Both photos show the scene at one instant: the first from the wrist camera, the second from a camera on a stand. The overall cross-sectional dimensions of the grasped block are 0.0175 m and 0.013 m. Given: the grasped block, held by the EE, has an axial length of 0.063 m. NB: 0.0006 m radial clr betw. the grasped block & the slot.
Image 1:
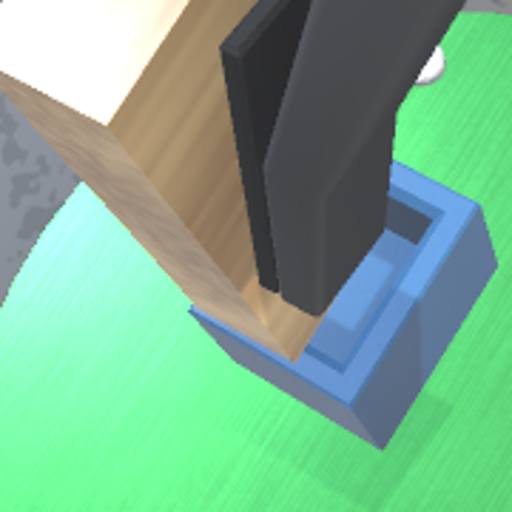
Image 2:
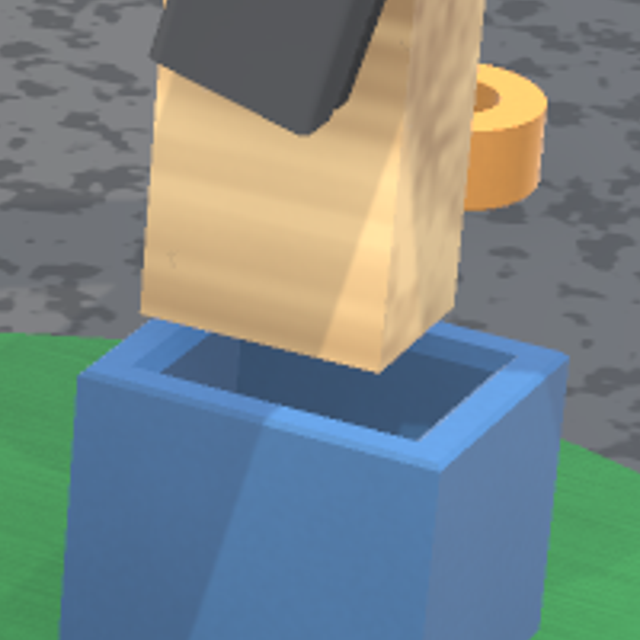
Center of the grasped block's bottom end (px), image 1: (287, 267)
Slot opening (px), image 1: (331, 257)
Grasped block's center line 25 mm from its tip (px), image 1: (230, 182)
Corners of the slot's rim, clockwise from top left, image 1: (323, 158), (432, 216), (340, 361), (232, 297)
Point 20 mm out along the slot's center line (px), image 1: (293, 190)
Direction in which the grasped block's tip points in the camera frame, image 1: [0.23, 0.35, 0.91]
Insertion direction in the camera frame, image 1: [0.23, 0.35, 0.91]
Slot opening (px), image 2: (325, 360)
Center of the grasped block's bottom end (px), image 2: (297, 310)
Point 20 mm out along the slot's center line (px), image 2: (350, 84)
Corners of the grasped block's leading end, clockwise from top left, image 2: (139, 314), (219, 250), (453, 307), (378, 373)
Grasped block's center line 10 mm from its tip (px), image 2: (309, 174)
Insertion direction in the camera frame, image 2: [-0.03, 0.90, 0.43]
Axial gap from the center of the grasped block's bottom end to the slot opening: 2 mm
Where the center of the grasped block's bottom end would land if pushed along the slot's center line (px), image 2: (295, 332)
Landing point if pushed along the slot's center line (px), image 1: (290, 271)
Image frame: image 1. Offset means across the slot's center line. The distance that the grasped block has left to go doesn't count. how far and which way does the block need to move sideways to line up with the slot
5 mm right
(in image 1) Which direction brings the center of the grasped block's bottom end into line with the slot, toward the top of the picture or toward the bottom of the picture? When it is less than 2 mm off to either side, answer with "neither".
neither
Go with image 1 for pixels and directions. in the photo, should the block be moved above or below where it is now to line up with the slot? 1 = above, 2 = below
1
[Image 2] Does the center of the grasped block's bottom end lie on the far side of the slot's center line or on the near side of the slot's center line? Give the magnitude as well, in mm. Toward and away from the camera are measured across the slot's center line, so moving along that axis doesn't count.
4 mm to the far side
